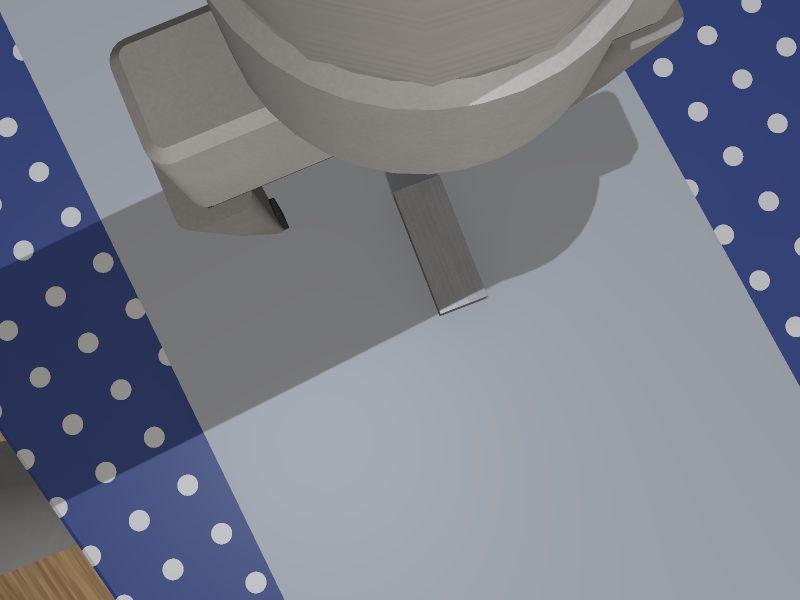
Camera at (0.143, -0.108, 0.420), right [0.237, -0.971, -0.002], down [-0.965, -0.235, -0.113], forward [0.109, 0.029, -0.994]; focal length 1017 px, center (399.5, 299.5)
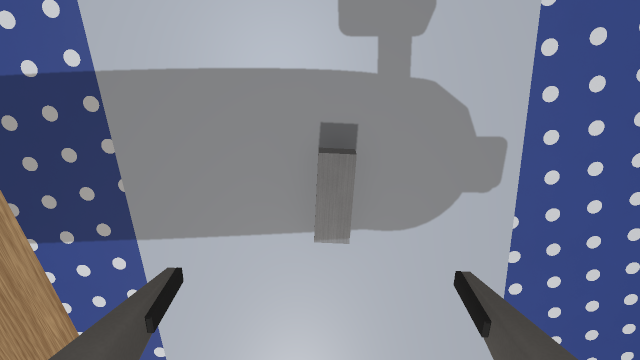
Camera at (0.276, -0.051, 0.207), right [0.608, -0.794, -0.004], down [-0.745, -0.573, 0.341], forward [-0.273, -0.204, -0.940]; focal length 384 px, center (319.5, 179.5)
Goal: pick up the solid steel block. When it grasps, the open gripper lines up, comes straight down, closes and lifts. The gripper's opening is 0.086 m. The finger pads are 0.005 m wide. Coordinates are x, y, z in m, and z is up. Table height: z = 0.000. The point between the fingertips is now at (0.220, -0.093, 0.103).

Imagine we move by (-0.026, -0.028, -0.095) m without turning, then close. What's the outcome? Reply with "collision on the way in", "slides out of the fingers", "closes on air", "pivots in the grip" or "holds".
holds

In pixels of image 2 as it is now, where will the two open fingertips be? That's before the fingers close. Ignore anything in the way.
(257, 235) and (405, 237)

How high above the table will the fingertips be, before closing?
0.007 m
